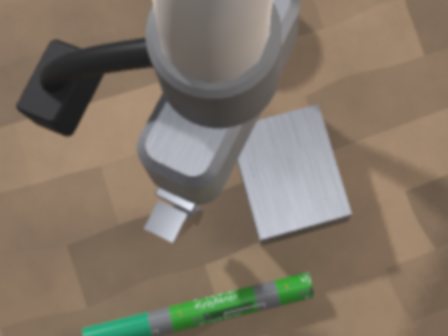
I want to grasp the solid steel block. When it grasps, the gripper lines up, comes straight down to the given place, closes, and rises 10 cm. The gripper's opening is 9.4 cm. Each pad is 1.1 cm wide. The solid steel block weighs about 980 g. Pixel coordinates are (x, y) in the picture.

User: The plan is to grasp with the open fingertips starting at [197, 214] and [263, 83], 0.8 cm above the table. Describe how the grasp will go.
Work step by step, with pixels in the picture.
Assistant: Way in: clear.
The fingers overlap it by 2.4 cm from their tips.
They meet a corner or a slope.
That's too steep for friction to hold.
Answer: It slips out as the fingers close.
